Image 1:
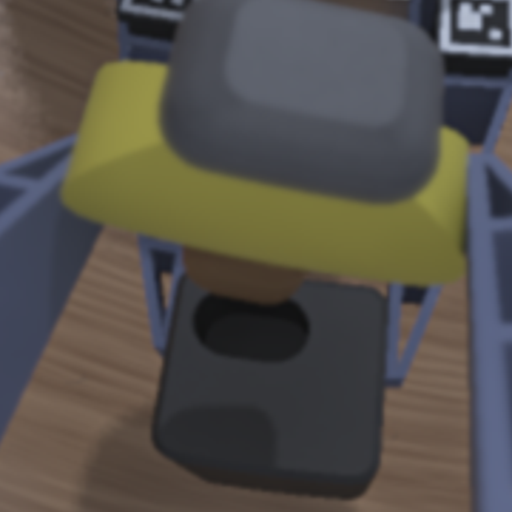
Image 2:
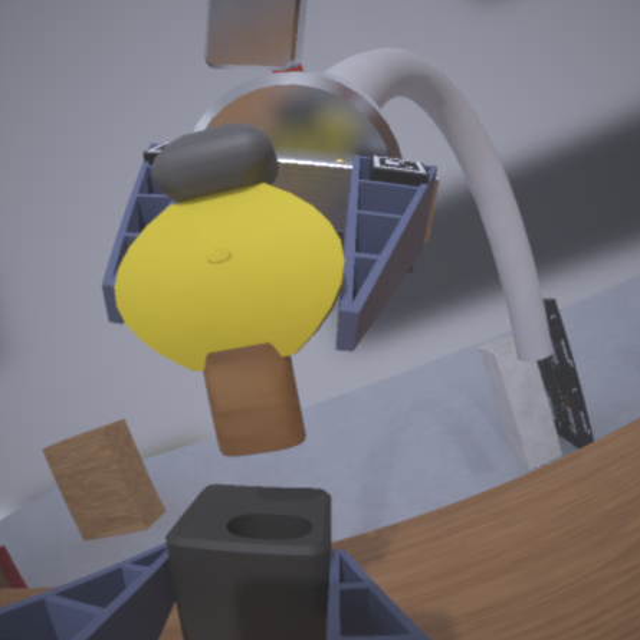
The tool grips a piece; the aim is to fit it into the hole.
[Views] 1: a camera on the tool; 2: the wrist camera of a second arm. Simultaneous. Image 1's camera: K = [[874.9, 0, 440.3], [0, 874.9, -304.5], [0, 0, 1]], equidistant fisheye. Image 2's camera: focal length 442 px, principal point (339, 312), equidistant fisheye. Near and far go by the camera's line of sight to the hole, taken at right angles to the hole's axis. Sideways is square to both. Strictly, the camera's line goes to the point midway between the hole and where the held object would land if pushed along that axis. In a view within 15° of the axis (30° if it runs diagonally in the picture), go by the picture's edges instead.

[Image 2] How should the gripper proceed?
Tilt the piece's tail end 10 degrees right and 3 degrees closer to the camera, pivoting on its tip. Shift the piece 4.2 mm farther from the camera. Then guide it straight in.

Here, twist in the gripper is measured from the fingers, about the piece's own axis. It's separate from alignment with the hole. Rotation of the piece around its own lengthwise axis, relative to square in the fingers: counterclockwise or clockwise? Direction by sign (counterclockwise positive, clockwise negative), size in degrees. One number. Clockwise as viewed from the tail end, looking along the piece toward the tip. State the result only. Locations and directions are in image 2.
-2
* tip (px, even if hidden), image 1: (242, 264)
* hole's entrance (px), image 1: (250, 325)
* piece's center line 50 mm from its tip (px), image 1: (295, 121)
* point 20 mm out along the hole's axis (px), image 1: (239, 290)
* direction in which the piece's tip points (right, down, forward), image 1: [-0.28, 0.78, 0.55]
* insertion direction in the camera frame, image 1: [-0.10, 0.83, 0.55]
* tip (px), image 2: (263, 446)
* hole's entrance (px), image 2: (269, 526)
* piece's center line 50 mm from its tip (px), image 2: (220, 194)
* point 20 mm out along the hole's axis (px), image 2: (265, 437)
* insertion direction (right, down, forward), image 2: [0.00, 1.00, -0.02]
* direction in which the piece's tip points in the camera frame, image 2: [0.18, 0.98, -0.04]
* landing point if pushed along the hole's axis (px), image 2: (267, 534)
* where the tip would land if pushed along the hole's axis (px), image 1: (252, 301)

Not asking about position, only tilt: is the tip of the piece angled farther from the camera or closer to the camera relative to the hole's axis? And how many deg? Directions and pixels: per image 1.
farther, 5 degrees

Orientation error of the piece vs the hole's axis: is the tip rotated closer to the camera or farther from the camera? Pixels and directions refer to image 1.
farther
